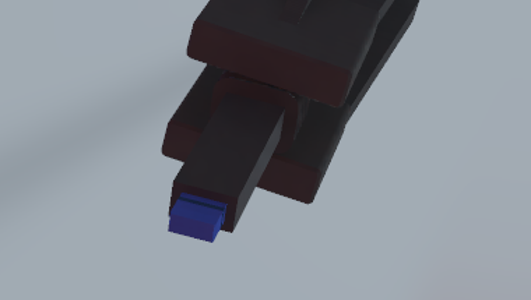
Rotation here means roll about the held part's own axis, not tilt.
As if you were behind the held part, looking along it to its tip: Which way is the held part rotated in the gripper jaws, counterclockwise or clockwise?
clockwise
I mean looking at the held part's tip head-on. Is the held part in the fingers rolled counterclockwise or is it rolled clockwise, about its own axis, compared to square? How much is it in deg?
counterclockwise, 5.1°
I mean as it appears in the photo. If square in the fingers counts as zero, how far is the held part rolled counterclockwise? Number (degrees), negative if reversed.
5.1
